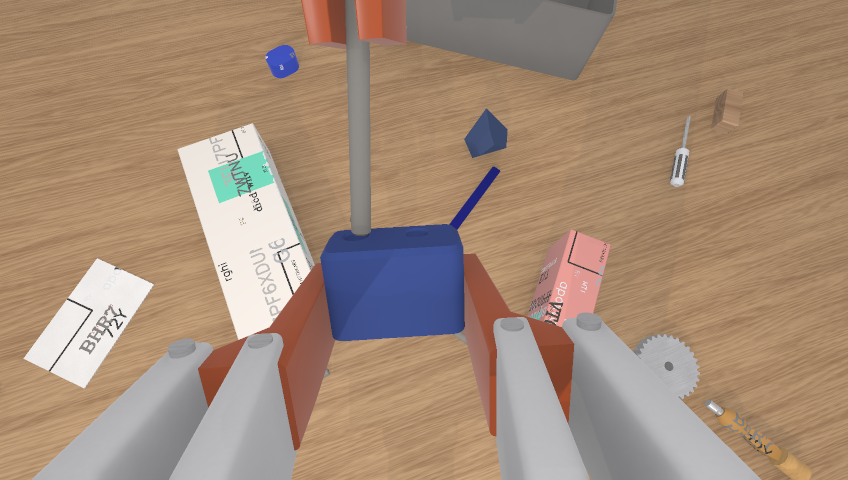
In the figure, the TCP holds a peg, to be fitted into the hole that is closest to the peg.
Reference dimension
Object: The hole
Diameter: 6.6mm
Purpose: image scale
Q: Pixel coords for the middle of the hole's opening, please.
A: [355, 236]
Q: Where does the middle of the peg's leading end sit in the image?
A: [361, 233]
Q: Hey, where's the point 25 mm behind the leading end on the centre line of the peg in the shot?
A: [359, 146]
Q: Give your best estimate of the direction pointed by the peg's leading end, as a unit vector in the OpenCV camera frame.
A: [-0.04, 0.93, 0.37]
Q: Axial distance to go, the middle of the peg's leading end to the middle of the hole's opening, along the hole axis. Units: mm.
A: 0 mm
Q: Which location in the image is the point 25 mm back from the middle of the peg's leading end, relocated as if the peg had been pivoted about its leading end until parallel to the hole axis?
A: [351, 146]
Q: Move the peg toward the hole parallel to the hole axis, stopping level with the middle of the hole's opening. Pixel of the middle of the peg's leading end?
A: [361, 234]
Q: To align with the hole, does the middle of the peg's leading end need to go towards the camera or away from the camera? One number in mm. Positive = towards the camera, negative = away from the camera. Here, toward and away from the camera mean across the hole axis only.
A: +1
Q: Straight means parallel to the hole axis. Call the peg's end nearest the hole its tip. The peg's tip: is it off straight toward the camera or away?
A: Away, by 2°.
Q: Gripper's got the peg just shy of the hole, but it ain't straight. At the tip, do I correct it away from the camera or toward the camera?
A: Toward
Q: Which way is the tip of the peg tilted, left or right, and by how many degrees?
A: Left, 5 degrees
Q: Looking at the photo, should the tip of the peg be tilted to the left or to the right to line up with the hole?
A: To the right.
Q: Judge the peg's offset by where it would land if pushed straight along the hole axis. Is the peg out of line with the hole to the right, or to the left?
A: right
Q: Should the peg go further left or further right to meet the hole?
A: left
